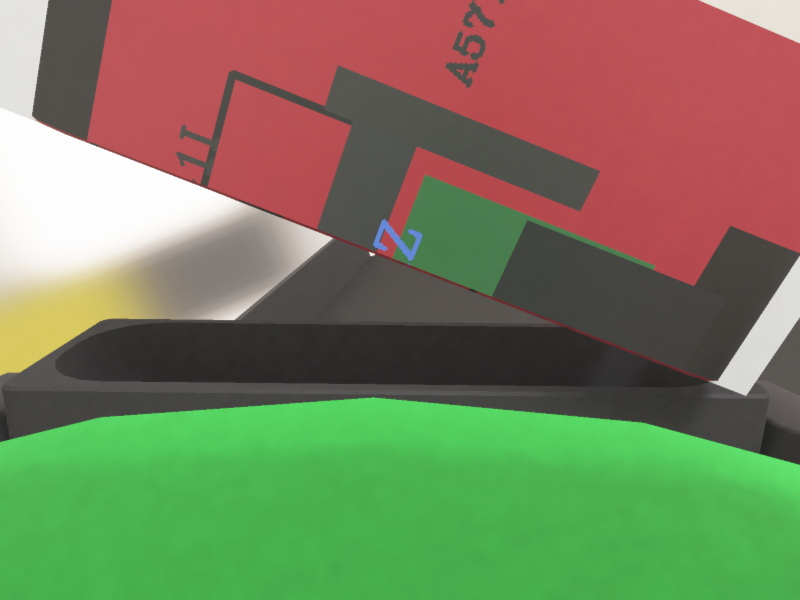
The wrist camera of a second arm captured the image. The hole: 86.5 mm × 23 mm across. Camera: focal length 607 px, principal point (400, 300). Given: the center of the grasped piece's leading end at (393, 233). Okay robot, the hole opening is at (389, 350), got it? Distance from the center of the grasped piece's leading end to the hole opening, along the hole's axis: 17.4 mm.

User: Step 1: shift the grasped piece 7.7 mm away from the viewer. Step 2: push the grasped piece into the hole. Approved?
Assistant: Not yet. Swing the grasped piece's rear end 20° to the left and 7° away from the viewer, pivoting on its leading end. Turn it 4° anticlockwise, as seen from its rear end. Then make that move, and push it straight in.
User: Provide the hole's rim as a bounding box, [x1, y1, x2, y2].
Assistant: [55, 322, 712, 387]
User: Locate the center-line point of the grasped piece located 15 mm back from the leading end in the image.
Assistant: (442, 108)
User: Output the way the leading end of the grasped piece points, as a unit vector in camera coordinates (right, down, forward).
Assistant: [-0.35, 0.87, 0.35]
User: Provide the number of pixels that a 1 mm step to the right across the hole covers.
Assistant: 7.3
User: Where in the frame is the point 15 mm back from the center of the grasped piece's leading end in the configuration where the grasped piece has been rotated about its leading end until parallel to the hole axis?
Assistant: (395, 98)
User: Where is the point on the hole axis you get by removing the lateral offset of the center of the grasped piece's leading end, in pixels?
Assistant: (391, 224)
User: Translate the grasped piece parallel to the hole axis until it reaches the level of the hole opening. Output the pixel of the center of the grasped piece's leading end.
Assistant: (391, 372)
